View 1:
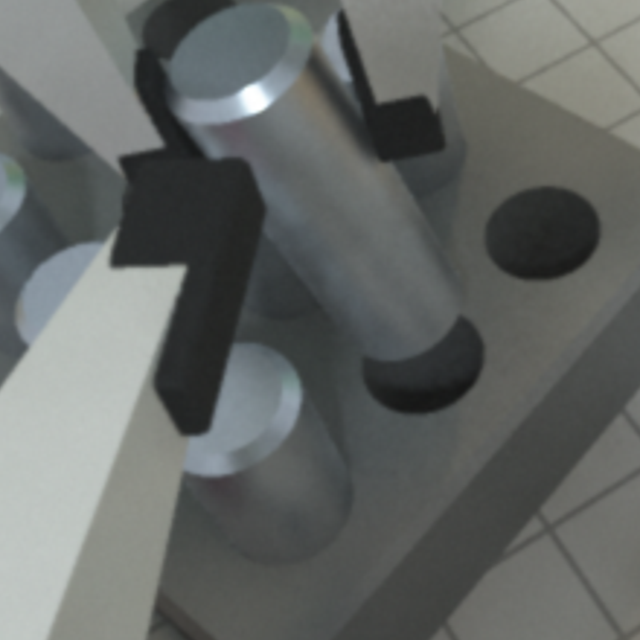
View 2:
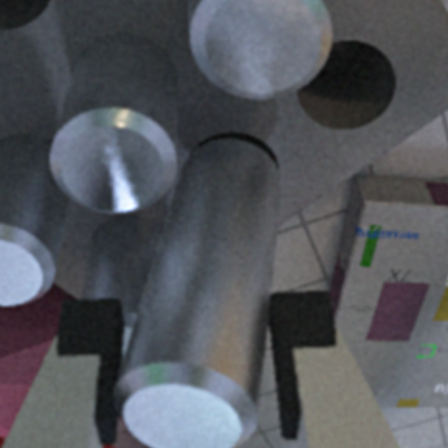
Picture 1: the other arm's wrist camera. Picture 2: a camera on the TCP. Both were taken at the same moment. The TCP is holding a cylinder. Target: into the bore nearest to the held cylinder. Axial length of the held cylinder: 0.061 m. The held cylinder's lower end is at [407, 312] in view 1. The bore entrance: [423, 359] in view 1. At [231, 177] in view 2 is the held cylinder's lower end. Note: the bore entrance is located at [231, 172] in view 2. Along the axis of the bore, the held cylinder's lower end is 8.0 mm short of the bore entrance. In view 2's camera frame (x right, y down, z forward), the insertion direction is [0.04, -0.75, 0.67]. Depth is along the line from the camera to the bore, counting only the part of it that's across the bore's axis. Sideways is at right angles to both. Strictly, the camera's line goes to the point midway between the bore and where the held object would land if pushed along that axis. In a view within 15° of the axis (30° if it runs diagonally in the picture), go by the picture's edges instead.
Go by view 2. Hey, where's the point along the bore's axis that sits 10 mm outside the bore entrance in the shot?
[234, 200]
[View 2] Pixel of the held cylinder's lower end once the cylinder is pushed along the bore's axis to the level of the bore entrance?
[229, 156]
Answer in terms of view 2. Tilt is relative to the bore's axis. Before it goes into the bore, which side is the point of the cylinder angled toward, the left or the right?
It's angled toward the right.
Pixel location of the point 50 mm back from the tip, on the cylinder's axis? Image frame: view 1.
[269, 109]
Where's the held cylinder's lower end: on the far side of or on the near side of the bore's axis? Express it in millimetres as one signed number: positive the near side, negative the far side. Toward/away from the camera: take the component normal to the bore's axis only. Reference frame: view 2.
+4.2
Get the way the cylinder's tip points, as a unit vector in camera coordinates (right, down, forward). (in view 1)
[0.27, 0.58, 0.77]
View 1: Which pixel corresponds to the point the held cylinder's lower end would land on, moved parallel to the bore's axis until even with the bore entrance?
[417, 338]
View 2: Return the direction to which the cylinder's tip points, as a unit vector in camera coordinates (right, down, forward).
[0.20, -0.72, 0.67]
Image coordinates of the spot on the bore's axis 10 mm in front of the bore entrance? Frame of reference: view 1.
[411, 326]
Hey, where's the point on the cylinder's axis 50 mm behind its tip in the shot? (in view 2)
[194, 362]
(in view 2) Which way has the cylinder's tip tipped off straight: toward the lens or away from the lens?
Away from the lens, by 3°.
